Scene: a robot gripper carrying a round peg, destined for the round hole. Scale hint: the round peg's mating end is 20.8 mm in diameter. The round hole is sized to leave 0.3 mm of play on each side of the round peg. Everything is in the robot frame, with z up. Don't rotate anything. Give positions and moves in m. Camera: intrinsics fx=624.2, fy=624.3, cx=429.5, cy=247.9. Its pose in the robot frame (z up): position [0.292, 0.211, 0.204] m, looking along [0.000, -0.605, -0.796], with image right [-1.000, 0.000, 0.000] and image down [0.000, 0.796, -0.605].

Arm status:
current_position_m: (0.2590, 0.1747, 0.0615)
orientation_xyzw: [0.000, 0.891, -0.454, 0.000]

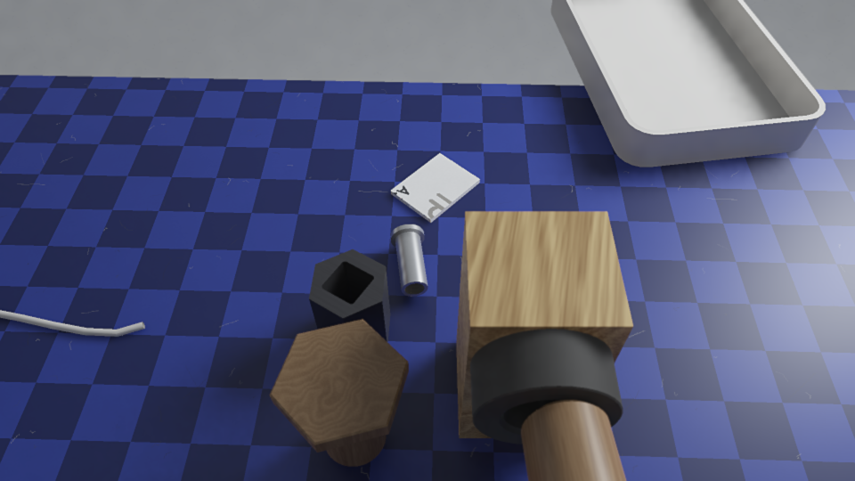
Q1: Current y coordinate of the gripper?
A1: 0.1747 m
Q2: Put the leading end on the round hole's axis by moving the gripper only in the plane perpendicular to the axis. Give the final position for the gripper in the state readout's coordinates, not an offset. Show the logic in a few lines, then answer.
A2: Now at (0.2590, 0.1747, 0.0615)
Move by (0.0028, 0.0000, -0.0054)
x: 0.2590 + 0.0028 = 0.2618
y: 0.1747 + 0.0000 = 0.1747
z: 0.0615 - 0.0054 = 0.0561
So: (0.2618, 0.1747, 0.0561)
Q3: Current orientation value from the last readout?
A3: [0.000, 0.891, -0.454, 0.000]
